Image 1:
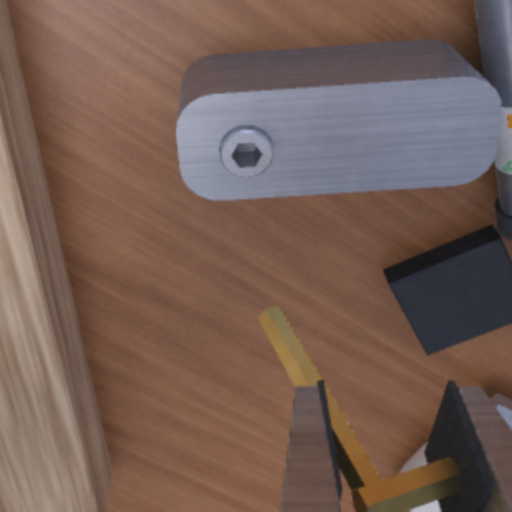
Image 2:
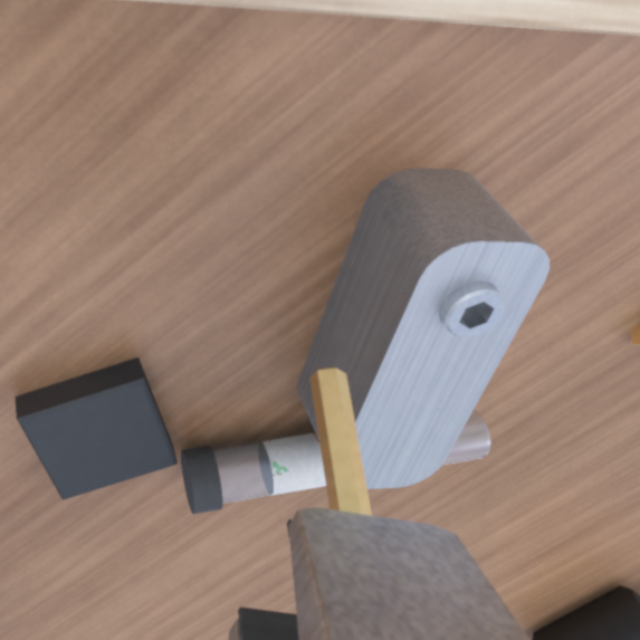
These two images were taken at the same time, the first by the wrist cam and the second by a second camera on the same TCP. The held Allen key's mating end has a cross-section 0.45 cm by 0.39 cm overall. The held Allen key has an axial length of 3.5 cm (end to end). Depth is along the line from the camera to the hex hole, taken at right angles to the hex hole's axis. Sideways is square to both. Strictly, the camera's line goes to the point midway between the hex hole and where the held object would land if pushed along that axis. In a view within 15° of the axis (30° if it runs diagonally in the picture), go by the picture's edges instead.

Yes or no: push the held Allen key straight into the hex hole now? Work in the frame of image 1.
No. Swing the held Allen key's rear end 18° to the left and 7° nearer to the camera, pivoting on its tip. Turn it 5° anticlockwise, as seen from its rear end. Move the held Allen key 0.9 mm to the left and 25.6 mm nearer to the camera. Then guide it straight in.
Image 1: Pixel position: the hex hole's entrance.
(246, 155)
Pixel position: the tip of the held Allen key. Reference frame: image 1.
(270, 314)
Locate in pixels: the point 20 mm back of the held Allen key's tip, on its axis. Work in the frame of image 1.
(327, 414)
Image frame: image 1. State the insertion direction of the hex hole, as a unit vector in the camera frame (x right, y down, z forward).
[0.01, -0.42, 0.91]
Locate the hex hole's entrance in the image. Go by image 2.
(476, 315)
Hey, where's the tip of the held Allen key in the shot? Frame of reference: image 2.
(327, 373)
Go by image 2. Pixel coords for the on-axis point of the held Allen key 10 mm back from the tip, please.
(340, 450)
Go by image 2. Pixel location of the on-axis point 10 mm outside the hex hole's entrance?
(515, 366)
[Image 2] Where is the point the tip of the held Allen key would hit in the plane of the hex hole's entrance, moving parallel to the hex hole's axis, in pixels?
(304, 326)
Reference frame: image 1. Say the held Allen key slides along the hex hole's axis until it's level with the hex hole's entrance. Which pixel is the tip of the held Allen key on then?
(266, 280)
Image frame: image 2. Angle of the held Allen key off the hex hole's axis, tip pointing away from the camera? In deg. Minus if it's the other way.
-10
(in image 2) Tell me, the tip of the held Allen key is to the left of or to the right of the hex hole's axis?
left
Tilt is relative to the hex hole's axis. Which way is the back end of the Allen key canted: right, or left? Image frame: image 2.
It's canted left.
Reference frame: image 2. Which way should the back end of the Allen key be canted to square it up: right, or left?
It should be canted right.
